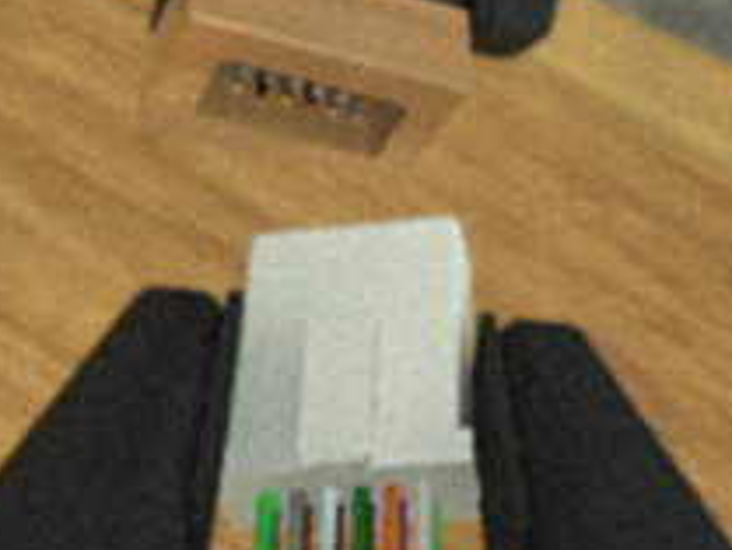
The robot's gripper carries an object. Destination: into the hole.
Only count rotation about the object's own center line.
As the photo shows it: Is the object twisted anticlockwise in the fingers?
yes
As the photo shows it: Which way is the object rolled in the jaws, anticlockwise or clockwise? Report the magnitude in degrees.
17° anticlockwise
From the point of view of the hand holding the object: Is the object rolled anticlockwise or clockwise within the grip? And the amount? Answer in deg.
17° anticlockwise
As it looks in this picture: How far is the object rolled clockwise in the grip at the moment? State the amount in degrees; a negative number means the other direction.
-17
